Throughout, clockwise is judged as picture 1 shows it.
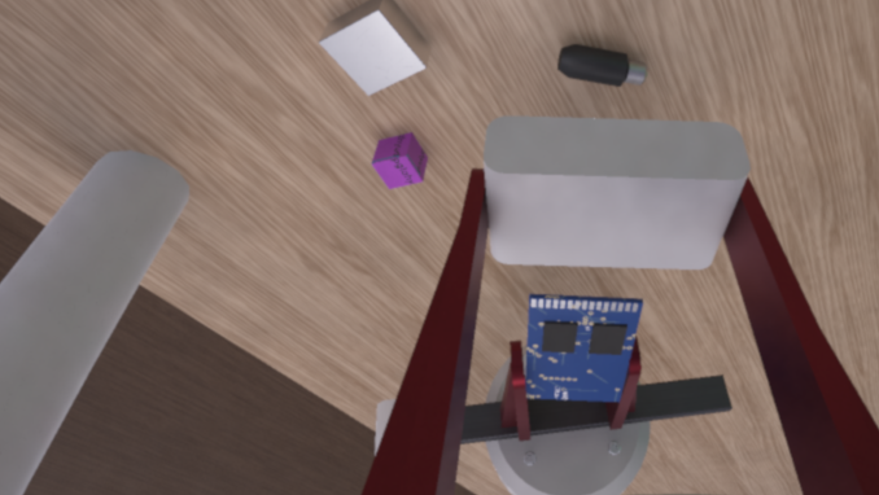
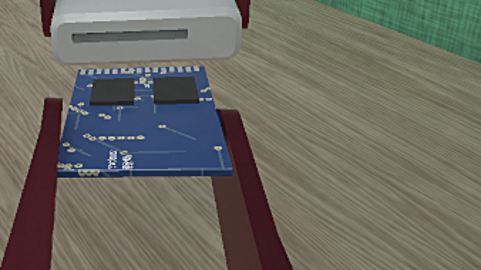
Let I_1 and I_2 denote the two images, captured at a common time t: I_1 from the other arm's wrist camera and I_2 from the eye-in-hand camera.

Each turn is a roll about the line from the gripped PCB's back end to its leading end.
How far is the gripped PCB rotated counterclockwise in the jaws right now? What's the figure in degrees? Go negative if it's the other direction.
-7
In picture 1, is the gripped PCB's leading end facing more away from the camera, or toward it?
Toward
